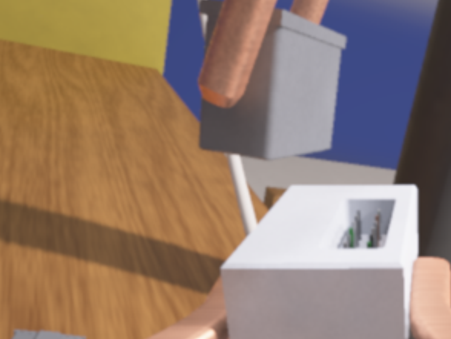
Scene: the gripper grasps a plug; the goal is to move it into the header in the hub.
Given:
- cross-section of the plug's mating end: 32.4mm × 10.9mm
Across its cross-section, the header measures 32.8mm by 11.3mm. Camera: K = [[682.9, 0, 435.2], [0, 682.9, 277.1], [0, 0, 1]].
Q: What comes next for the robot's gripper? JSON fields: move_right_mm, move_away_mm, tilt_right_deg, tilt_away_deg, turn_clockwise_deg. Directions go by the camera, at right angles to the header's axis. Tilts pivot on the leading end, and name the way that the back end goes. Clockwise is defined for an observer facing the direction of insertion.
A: {"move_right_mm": 14.5, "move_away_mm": 9.7, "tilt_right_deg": -10, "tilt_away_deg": -5, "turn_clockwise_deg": -7}
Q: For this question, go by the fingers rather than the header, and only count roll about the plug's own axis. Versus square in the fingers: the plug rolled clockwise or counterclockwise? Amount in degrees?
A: Clockwise, 7°
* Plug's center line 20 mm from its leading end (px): (283, 20)
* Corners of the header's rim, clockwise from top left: (343, 198), (396, 198), (384, 248), (316, 249)
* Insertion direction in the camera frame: [0.01, 0.93, 0.36]
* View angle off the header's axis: 74°
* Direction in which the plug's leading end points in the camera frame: [-0.15, 0.96, 0.25]
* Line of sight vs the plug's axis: 84°
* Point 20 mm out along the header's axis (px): (356, 112)
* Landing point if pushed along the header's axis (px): (281, 241)
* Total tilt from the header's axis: 11°
